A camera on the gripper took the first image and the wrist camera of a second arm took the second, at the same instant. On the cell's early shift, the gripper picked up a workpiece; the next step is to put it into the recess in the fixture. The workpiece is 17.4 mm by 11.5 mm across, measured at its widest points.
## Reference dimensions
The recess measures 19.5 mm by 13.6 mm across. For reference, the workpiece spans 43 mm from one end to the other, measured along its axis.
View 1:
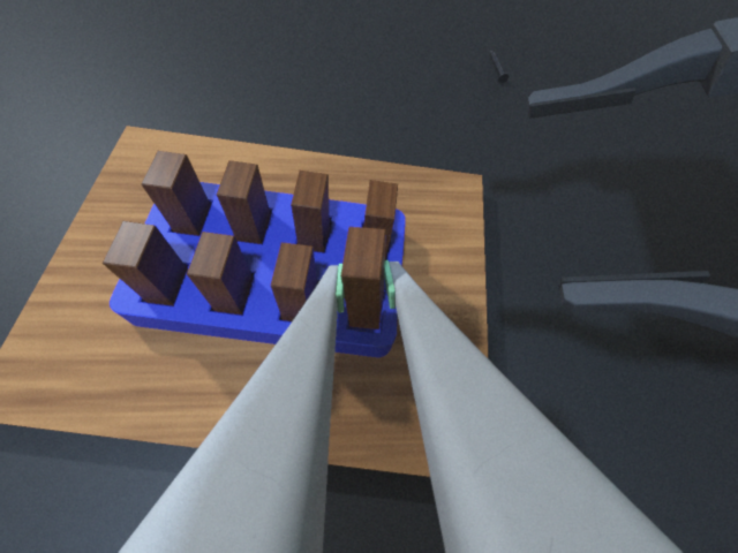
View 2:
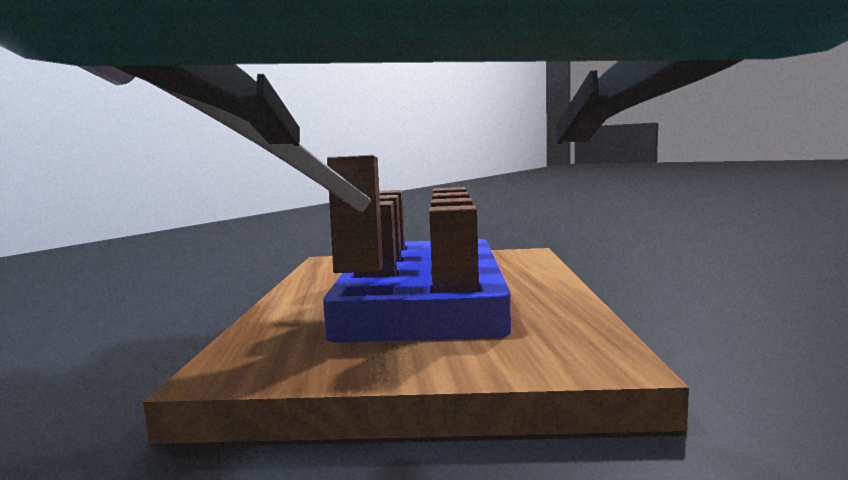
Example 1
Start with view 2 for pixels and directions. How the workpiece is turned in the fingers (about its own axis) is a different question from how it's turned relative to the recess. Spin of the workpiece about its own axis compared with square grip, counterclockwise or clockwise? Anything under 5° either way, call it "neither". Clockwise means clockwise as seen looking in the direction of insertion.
Clockwise
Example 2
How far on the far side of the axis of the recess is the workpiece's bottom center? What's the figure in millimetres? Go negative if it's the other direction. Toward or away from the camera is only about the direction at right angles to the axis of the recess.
+0.4
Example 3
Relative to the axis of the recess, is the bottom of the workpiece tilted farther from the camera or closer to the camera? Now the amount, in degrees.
5° closer
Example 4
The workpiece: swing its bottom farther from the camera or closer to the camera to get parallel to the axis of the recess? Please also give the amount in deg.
5° farther
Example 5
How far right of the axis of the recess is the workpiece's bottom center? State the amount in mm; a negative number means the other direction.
-2.8
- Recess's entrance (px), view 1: (366, 308)
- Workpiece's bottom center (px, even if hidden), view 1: (367, 307)
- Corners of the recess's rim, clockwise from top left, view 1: (353, 285), (384, 289), (380, 332), (347, 328)
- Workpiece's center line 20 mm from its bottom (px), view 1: (365, 285)
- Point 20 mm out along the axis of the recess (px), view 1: (370, 288)
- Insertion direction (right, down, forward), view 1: [-0.08, 0.45, 0.89]
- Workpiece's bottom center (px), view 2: (358, 270)
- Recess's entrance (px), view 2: (367, 290)
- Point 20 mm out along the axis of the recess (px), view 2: (364, 239)
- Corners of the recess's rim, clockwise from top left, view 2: (345, 286), (394, 285), (390, 294), (339, 296)
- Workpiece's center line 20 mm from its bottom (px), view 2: (356, 218)
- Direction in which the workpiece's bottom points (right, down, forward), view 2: [0.04, 1.00, 0.08]
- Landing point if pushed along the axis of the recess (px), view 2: (360, 290)
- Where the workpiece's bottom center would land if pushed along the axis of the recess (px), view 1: (365, 315)
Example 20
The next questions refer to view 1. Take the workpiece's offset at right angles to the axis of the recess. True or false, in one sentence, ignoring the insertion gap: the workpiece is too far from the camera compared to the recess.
False, it is not too far from the camera.
